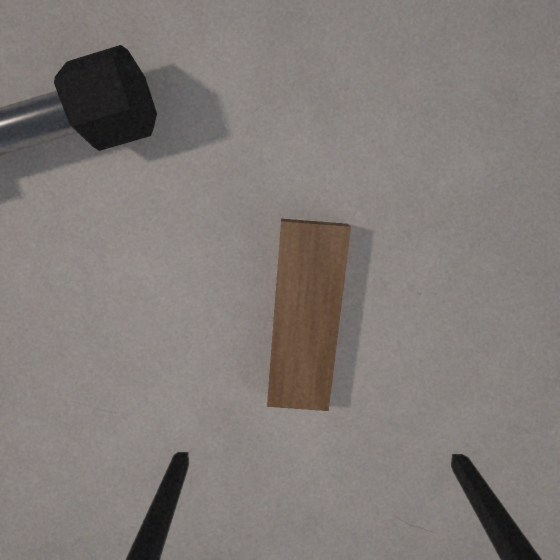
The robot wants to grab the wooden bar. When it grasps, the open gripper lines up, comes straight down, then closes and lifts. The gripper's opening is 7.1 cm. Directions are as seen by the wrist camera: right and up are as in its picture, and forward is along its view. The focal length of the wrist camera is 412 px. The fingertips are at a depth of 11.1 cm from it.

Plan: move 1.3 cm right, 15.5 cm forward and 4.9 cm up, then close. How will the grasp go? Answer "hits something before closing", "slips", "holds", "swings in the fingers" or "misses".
misses

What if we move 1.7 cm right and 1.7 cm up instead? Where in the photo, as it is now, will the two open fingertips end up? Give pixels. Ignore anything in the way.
(251, 393) and (514, 395)

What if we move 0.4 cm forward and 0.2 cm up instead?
(192, 443) and (444, 445)
